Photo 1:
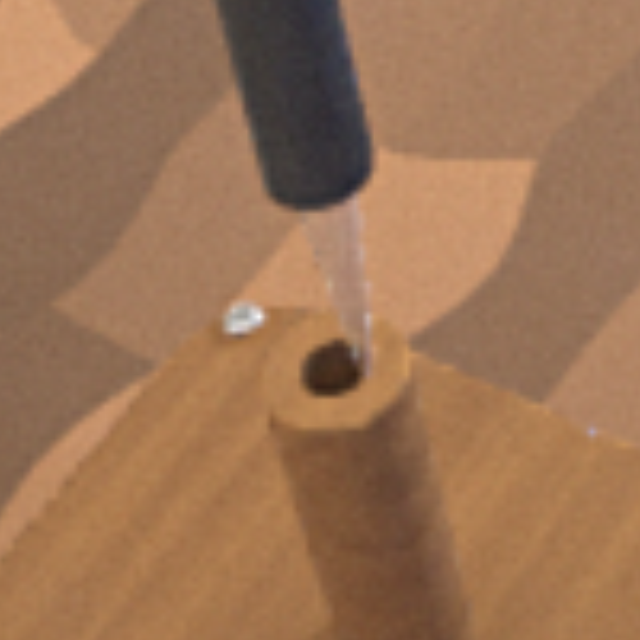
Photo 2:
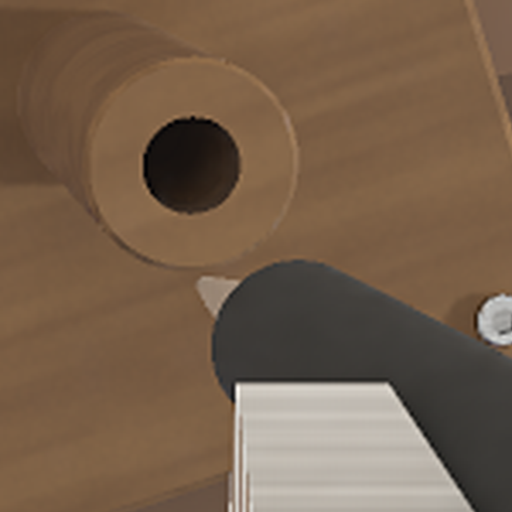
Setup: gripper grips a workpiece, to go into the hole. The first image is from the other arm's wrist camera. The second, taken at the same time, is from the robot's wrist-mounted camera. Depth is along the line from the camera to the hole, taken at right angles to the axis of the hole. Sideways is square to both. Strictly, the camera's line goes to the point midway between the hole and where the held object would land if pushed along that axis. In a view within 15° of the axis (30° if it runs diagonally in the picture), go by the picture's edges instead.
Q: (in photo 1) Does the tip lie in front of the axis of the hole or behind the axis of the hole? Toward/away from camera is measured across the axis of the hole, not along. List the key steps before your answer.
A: Tip at x=368, y=373, hole at x=333, y=368
Gap along the axis ≈ 5.8 mm
Pushed straight in, it lands at x=378, y=412
Its miss has a component of 55.5 px toward the viewer
Scale that way ≈ 8.96 px/mm
Offset = 55.5 / 8.96 = 6.2 mm
So: In front
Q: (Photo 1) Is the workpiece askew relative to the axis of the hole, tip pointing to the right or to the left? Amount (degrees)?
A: 1 degree left
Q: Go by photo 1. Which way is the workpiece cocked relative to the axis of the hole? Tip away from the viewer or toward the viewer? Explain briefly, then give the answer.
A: If it were straight, the workpiece would be seen about 38° from end-on
It's seen about 40° from end-on
Its tail end leans 40 - 38 = 2° away from the viewer, so its tip points toward the viewer
So: Toward
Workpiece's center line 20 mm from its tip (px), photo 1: x=331, y=220
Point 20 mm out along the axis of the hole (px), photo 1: x=294, y=228
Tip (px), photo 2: x=205, y=285
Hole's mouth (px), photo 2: x=191, y=165
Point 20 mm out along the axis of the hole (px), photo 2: x=244, y=206
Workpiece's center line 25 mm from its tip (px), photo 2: x=291, y=341
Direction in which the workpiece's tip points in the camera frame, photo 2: [-0.03, -0.12, 0.99]
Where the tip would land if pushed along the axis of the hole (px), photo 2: x=191, y=271
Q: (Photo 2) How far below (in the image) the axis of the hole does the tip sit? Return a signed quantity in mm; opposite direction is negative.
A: 6.8
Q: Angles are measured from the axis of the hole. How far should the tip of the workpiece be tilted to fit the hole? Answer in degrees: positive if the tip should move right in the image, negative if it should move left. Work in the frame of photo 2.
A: +2°
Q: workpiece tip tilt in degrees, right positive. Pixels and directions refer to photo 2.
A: -2
